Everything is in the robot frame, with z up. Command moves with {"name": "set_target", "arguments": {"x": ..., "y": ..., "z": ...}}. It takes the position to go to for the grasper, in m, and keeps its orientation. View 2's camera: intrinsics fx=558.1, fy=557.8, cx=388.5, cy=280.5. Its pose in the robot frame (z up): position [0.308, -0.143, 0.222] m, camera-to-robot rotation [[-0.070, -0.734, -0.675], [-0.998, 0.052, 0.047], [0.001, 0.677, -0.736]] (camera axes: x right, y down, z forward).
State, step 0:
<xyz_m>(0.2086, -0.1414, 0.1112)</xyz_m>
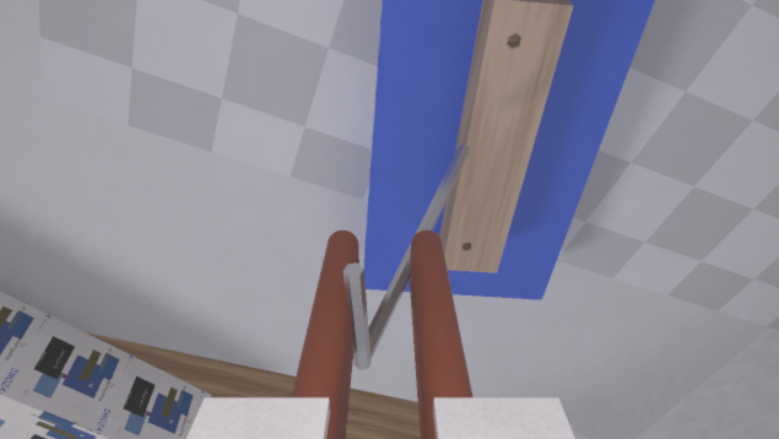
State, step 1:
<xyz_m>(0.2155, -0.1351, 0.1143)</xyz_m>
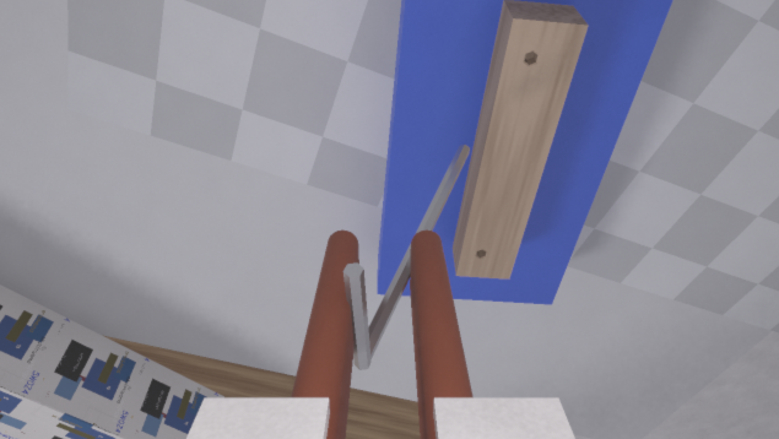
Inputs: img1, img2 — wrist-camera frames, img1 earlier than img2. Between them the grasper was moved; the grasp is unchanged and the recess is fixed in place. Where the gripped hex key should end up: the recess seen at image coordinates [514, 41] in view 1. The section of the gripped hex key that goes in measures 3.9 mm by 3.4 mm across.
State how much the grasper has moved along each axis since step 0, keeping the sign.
(0.0069, 0.0063, 0.0031)
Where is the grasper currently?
(0.2155, -0.1351, 0.1143)
